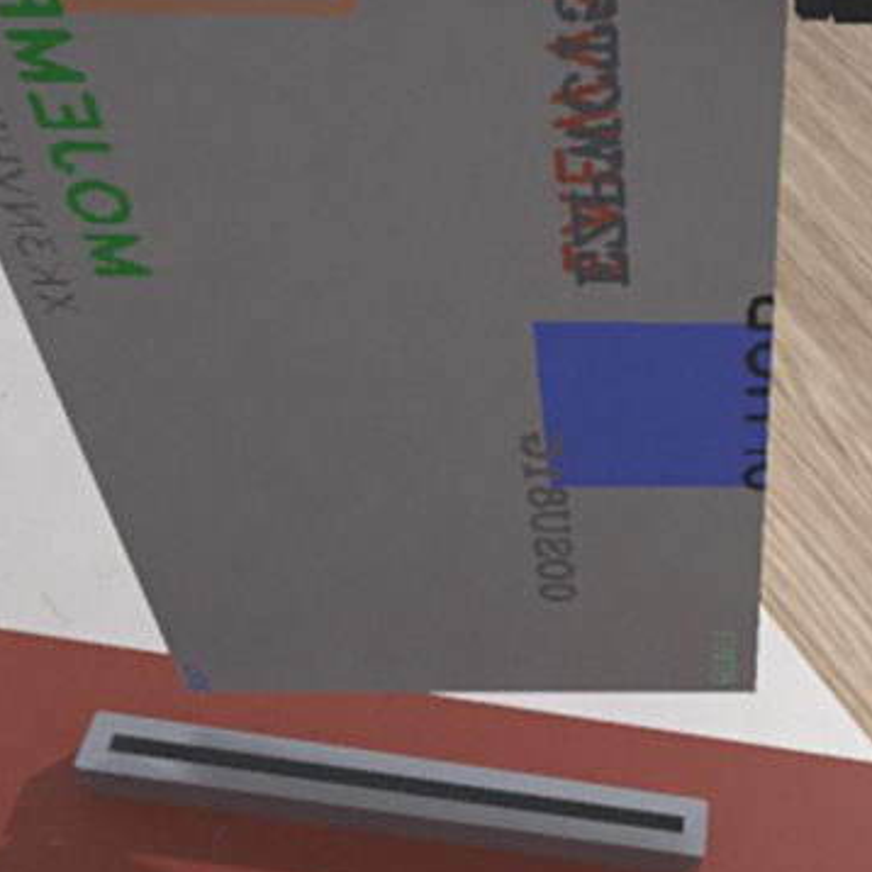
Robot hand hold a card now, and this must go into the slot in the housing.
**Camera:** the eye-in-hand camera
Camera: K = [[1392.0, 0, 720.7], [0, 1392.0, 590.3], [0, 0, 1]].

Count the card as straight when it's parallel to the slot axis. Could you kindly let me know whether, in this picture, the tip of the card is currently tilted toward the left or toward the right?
The tip is tilted toward the right.
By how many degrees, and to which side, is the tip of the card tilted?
11° to the right
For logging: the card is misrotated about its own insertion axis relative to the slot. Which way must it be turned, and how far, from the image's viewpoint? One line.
clockwise 3 degrees
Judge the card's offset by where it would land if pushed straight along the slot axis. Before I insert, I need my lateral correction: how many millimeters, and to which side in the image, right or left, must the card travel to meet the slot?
5.7 mm, left
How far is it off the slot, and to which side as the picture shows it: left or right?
5.7 mm to the right
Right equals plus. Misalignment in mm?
5.7 mm
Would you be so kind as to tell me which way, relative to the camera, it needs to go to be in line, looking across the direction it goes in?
Toward the camera
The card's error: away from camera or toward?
Away from the camera.
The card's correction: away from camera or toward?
Toward the camera.
